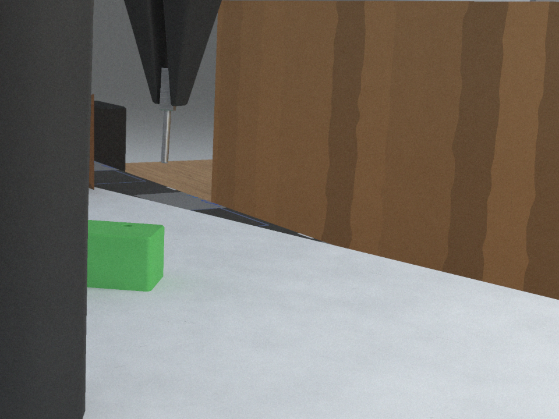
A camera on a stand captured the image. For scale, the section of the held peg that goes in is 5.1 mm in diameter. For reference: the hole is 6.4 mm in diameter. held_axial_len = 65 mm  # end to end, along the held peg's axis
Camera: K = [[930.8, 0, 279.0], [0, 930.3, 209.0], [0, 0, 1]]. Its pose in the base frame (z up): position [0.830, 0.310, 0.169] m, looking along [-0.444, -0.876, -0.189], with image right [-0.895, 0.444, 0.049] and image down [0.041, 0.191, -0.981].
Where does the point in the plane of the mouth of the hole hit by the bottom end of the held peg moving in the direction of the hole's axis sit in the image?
(163, 218)

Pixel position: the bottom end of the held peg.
(164, 163)

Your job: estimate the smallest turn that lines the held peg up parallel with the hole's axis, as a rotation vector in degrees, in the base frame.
[-5, 4, 0]

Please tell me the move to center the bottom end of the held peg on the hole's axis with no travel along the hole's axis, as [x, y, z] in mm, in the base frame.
[31.2, 16.0, 0.0]

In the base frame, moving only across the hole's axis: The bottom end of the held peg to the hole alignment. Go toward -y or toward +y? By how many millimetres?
+y, 16.0 mm

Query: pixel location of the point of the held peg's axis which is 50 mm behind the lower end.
(168, 90)

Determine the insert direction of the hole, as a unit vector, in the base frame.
[0.00, 0.00, -1.00]

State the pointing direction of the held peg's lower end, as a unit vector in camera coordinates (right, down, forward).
[-0.07, 0.99, 0.08]

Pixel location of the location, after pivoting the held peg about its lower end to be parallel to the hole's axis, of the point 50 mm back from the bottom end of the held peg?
(166, 90)

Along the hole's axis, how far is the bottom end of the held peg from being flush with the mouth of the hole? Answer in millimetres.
39.5 mm

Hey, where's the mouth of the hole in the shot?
(126, 225)

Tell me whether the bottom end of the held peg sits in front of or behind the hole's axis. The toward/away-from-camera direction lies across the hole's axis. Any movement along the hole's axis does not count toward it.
behind

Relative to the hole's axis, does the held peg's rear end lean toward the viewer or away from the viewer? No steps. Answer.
away

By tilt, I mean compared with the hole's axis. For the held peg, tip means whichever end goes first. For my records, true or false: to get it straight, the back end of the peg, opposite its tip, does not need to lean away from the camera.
True

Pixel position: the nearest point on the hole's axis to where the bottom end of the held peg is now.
(127, 167)
